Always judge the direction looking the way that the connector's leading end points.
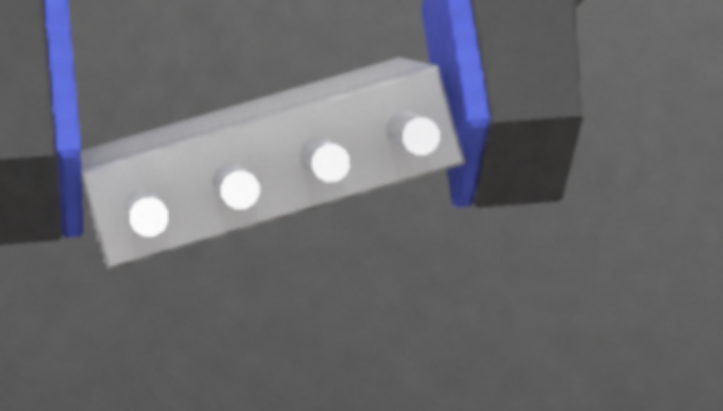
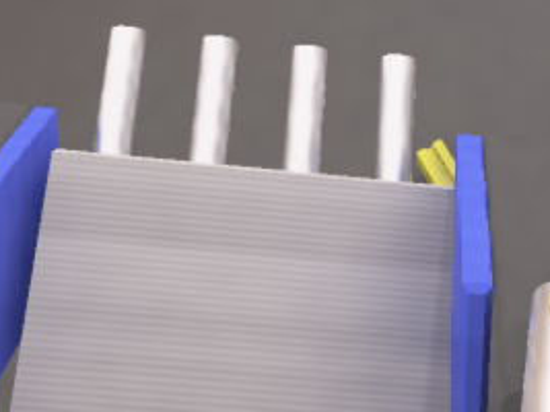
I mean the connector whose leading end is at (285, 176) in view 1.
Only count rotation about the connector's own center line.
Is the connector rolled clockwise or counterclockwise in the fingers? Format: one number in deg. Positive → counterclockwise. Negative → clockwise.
-12
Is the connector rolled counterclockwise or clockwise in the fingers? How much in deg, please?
clockwise, 12 degrees
